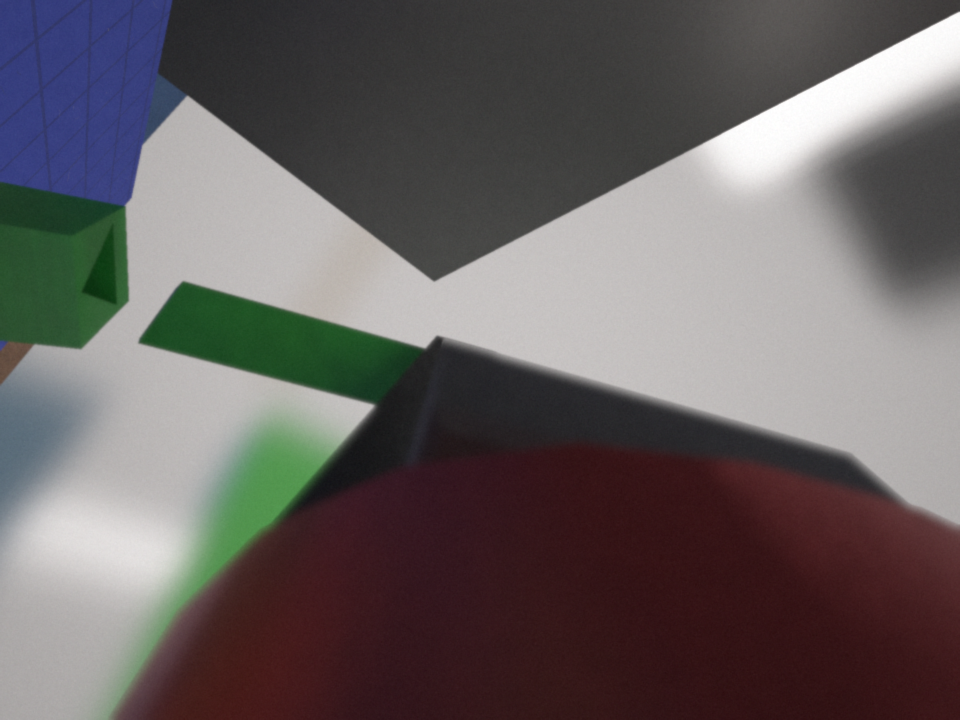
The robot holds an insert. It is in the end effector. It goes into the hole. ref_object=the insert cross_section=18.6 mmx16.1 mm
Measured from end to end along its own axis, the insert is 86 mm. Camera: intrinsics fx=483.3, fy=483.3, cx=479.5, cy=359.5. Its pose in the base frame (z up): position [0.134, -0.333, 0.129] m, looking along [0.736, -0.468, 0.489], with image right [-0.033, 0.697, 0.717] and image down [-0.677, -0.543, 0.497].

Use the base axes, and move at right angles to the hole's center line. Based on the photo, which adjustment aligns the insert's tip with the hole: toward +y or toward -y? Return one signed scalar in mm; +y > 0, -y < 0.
9
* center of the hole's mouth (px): (104, 273)
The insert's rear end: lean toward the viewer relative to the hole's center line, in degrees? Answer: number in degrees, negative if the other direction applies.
13
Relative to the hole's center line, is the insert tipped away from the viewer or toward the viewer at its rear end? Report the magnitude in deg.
toward, 13°
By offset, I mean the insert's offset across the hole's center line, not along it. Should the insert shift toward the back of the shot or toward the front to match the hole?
Toward the front
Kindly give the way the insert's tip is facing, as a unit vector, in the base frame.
[0.12, -0.46, -0.88]
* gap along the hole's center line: 11 mm
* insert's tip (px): (163, 323)
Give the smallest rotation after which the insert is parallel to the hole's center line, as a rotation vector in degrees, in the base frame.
[3, 13, -7]
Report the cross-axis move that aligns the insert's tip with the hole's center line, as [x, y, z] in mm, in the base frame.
[2.3, 9.0, -4.6]
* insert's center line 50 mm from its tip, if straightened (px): (381, 351)
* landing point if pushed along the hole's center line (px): (108, 316)
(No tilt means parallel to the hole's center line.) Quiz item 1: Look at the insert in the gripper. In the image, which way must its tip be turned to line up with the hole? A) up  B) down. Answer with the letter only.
B
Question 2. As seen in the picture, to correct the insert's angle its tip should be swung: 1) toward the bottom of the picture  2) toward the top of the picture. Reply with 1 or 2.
1
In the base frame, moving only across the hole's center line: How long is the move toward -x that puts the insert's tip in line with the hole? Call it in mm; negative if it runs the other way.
-2
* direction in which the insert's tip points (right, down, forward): [-0.96, -0.27, -0.12]
